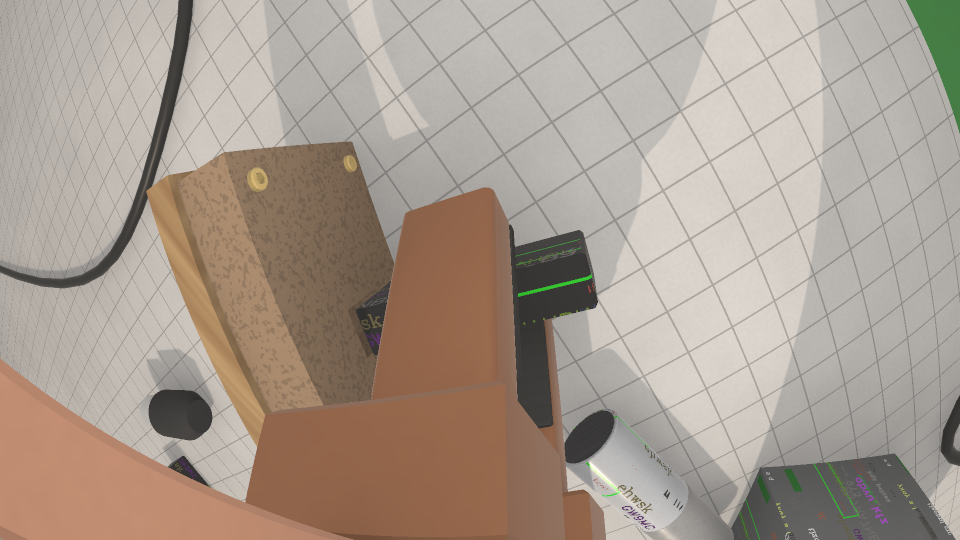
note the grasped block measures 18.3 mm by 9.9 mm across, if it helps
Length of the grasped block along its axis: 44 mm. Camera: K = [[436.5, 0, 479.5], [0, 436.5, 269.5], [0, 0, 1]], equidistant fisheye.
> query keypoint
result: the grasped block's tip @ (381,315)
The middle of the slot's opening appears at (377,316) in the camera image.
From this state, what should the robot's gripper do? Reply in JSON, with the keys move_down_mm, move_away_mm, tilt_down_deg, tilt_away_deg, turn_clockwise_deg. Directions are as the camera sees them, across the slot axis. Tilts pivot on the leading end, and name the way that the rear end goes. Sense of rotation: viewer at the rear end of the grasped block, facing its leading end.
{"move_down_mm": -0.1, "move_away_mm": 0.3, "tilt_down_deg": 0, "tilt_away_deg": 0, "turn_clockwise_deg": 0}
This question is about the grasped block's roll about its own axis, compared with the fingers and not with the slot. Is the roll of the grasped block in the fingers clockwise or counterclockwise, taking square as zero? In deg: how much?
32 degrees clockwise
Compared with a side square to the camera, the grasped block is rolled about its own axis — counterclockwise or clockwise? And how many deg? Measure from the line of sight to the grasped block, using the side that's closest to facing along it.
16 degrees counterclockwise
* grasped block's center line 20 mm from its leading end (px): (467,294)
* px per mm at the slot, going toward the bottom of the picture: 4.7
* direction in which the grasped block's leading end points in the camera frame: [-0.93, 0.24, 0.28]
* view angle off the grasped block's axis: 60 degrees
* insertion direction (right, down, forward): [-0.93, 0.24, 0.28]
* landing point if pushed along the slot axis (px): (376,316)
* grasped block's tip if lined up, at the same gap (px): (381,315)
